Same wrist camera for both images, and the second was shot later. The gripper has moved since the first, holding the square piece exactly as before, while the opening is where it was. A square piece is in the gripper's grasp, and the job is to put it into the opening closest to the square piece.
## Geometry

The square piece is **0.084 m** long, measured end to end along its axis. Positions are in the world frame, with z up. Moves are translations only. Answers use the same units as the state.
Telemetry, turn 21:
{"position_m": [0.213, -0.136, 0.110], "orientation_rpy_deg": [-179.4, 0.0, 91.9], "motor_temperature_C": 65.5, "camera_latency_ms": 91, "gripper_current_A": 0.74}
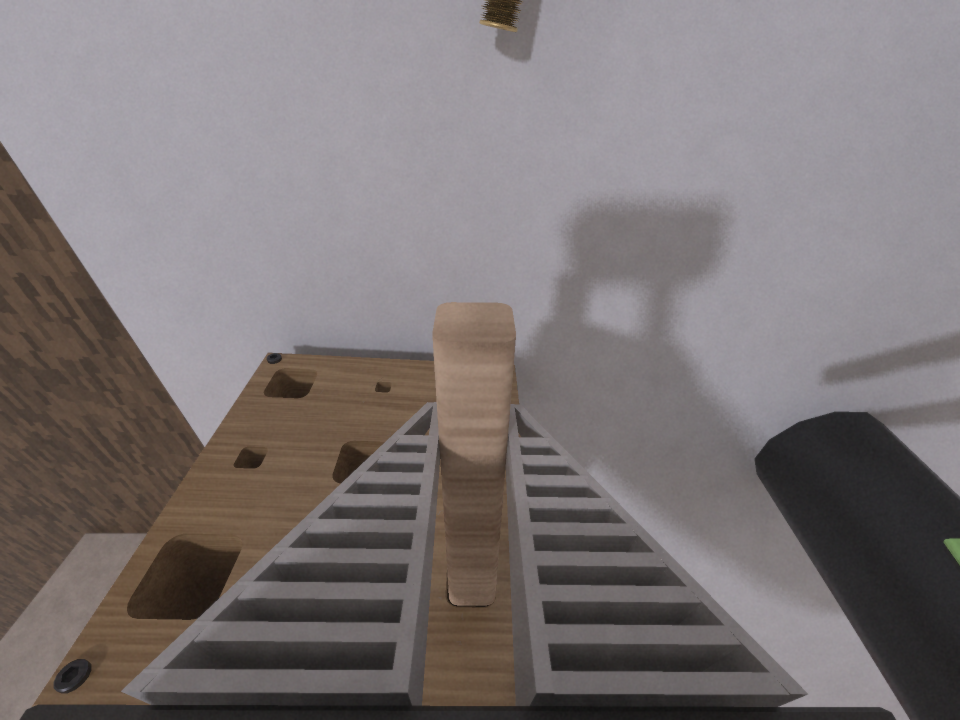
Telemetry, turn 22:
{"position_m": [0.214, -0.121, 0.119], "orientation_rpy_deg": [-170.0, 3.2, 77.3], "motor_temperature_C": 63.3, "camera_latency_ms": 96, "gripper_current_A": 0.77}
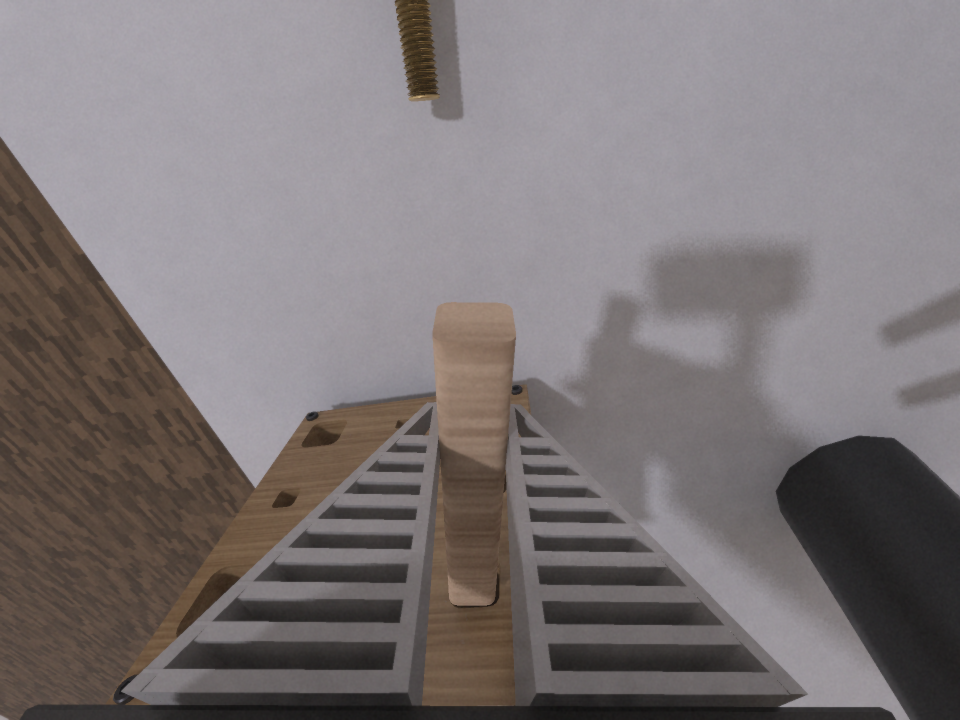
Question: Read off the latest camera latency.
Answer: 96 ms

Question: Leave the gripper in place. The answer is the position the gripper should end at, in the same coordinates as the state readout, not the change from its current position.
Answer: [0.214, -0.121, 0.119]
